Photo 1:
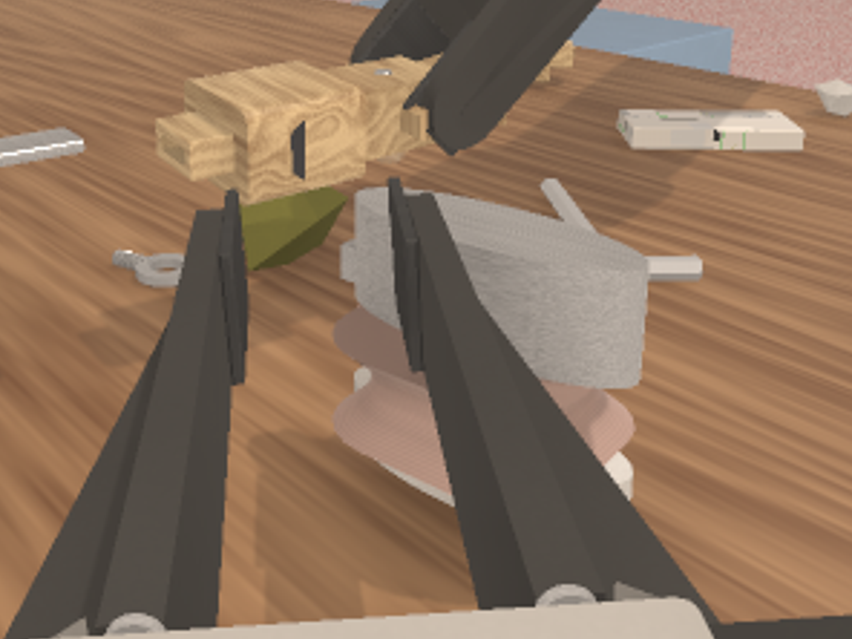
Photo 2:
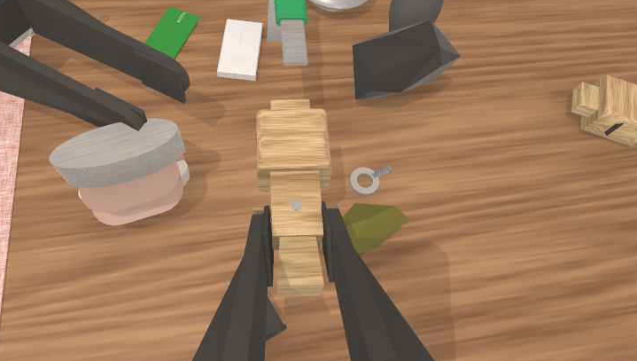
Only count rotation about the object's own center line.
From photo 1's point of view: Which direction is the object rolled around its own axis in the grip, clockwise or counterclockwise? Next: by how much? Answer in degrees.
Counterclockwise, 4°
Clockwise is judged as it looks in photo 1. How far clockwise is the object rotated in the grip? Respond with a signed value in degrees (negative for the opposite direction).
-4
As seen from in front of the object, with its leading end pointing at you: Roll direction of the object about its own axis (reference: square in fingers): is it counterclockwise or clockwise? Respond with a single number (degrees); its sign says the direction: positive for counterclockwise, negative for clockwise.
4
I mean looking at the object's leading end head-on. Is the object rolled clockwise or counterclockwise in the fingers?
Counterclockwise
